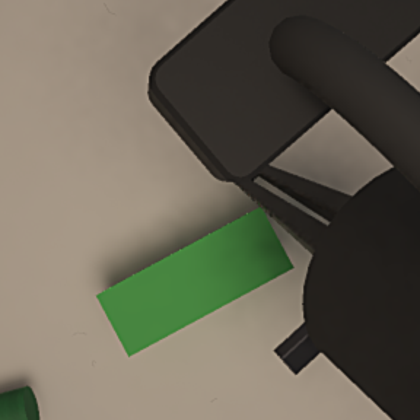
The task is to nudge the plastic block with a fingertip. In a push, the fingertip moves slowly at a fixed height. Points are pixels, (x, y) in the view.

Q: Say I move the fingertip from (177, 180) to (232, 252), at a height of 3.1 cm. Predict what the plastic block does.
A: It slides, and turns clockwise by about 25° (seen from above).
